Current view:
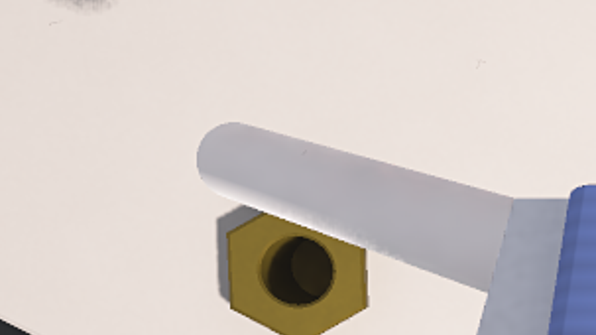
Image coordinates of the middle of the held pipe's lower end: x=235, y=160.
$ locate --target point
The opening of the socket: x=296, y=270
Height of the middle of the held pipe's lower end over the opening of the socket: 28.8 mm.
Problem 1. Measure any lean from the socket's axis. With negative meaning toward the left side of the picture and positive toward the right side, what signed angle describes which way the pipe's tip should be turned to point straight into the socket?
+26°
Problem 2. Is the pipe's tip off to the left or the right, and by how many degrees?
The left, 26°
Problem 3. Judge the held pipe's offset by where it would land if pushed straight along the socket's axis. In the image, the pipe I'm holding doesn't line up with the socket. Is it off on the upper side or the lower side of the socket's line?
upper
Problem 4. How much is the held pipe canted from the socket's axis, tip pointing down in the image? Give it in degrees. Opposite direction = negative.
-8
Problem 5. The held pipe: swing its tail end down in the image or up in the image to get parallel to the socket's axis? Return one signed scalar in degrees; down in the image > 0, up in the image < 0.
-8
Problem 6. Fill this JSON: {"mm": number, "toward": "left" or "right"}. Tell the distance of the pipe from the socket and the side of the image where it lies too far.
{"mm": 1, "toward": "left"}
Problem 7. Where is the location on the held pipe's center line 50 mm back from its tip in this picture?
x=465, y=234
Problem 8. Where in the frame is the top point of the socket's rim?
x=295, y=236
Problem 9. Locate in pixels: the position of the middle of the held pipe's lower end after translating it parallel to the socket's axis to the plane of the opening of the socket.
x=279, y=169
